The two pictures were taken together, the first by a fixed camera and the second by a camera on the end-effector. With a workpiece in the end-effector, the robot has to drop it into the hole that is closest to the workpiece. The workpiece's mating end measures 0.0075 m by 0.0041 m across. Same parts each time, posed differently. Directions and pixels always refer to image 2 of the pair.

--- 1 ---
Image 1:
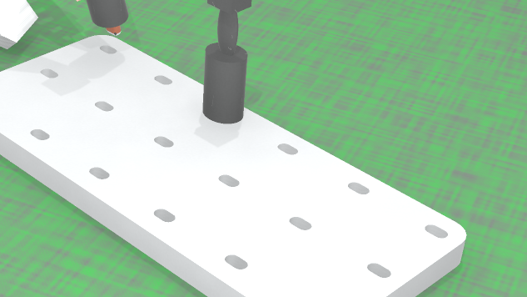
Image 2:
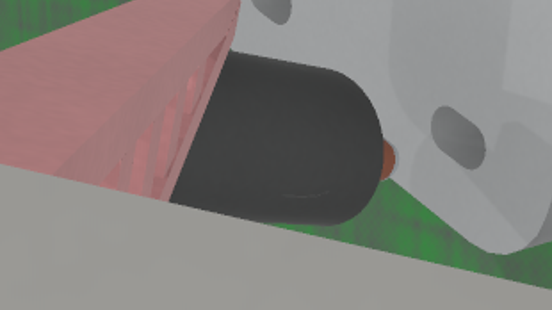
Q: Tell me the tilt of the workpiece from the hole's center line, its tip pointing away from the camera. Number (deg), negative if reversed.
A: 10
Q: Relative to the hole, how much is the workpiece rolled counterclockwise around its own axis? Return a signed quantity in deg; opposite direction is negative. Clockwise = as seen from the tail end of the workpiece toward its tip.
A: 0
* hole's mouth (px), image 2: (457, 137)
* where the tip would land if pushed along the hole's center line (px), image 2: (440, 139)
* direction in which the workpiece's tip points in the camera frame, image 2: [0.59, 0.09, 0.80]

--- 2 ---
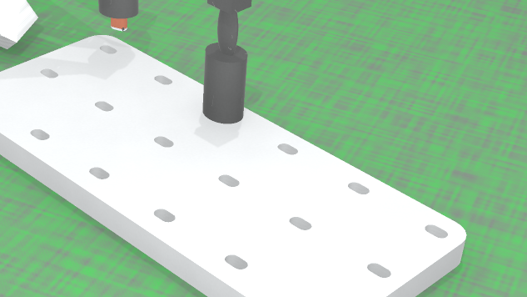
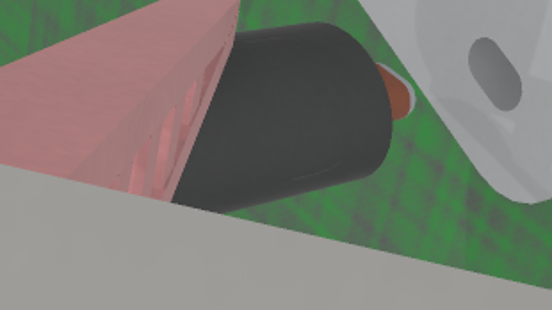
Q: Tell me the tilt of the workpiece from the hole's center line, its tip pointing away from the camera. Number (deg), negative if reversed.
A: 1
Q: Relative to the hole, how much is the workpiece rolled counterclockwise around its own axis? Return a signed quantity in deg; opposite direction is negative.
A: 19
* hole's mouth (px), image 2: (494, 74)
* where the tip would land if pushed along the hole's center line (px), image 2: (462, 77)
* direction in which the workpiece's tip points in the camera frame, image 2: [0.66, -0.16, 0.73]

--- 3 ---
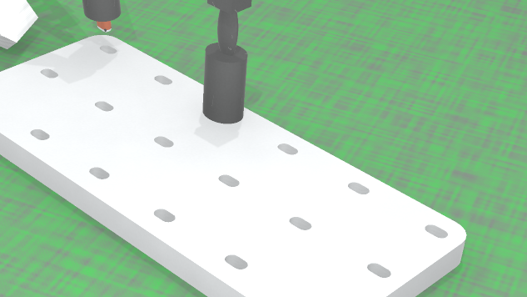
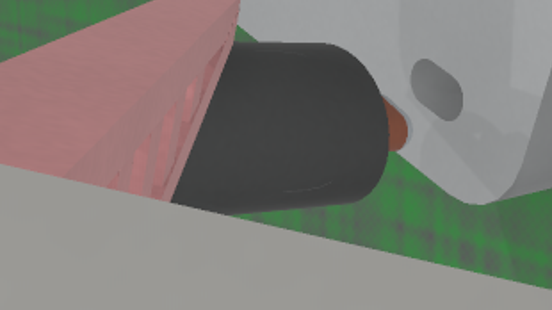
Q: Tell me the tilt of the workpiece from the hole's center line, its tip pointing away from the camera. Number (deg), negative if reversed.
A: 4
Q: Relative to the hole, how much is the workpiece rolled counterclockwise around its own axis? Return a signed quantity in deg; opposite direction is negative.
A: -5
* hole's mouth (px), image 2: (436, 89)
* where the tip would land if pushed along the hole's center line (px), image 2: (453, 110)
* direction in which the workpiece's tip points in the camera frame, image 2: [0.66, -0.03, 0.75]
